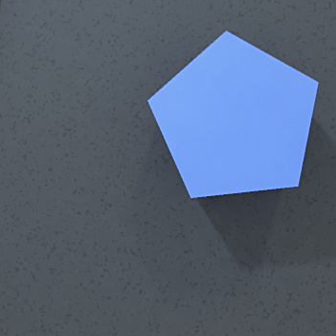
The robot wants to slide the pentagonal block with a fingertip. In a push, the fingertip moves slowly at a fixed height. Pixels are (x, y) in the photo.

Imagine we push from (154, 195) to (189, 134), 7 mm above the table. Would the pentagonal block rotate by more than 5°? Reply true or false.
true
